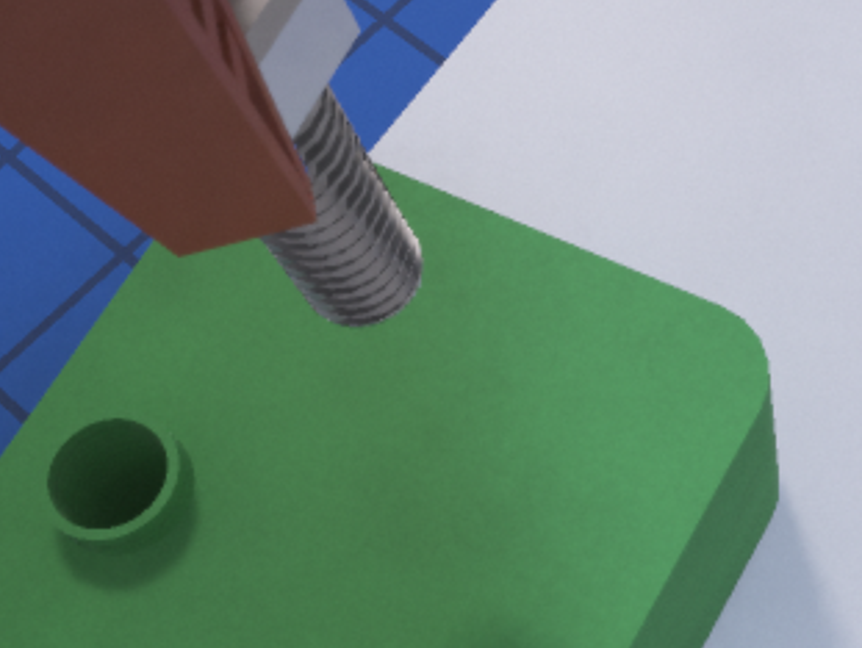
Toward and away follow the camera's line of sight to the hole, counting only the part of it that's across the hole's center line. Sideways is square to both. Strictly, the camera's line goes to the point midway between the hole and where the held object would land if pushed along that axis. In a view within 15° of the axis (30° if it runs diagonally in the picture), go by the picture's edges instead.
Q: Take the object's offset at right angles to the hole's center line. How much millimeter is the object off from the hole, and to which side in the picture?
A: 32.4 mm to the right

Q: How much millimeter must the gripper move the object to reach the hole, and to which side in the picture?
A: 32.4 mm to the left

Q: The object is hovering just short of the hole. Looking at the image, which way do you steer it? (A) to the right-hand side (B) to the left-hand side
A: B

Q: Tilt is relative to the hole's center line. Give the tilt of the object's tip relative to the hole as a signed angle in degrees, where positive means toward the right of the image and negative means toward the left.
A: +3°
